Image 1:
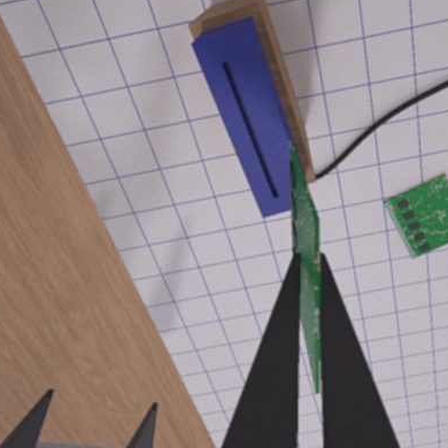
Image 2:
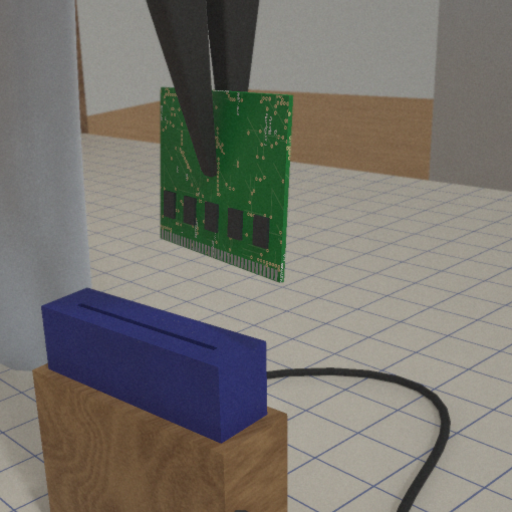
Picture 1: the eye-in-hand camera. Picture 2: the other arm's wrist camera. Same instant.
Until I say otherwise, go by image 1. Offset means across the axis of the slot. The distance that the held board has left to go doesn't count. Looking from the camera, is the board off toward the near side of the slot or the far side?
Far side
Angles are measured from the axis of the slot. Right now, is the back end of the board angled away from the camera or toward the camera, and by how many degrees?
Toward the camera, 2 degrees
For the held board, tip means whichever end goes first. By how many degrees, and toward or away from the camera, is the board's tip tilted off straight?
2 degrees, away from the camera.
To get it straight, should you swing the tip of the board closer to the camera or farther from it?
closer
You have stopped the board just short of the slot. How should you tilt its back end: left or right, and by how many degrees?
Left, 5°
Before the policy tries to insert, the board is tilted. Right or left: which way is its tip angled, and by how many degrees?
Left, 5 degrees
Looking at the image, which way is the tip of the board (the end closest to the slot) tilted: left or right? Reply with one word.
left
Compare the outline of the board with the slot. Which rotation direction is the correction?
Counterclockwise
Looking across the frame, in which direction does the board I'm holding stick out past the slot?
To the right.
